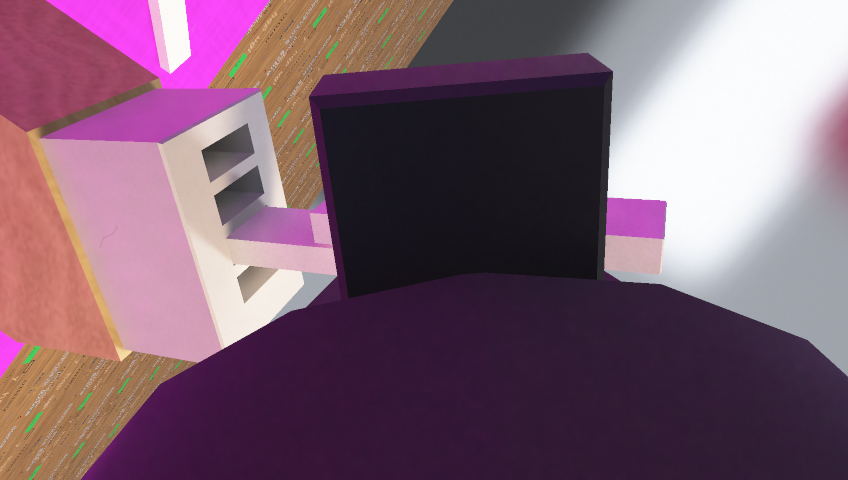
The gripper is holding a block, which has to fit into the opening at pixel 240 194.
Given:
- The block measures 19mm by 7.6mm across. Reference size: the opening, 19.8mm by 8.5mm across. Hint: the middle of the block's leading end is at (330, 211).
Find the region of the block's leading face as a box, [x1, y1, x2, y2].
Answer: [308, 183, 349, 242]

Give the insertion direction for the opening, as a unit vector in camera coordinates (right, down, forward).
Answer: [-0.94, -0.08, 0.34]

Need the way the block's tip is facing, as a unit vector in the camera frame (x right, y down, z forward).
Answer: [-0.94, -0.08, 0.34]

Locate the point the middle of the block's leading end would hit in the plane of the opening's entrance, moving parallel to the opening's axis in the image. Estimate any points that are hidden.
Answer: (231, 204)

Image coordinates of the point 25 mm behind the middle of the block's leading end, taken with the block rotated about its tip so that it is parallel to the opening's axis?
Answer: (426, 218)

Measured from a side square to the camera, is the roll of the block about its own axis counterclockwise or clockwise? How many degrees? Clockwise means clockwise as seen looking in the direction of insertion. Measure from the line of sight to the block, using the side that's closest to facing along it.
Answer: 25.3° counterclockwise

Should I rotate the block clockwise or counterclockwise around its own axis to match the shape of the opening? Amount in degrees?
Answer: 3.0° counterclockwise

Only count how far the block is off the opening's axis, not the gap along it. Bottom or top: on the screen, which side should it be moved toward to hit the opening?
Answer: top

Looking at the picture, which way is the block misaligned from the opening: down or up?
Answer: Down

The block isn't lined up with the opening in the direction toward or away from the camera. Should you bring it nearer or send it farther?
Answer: Farther

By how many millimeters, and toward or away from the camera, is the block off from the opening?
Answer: 3.6 mm toward the camera.
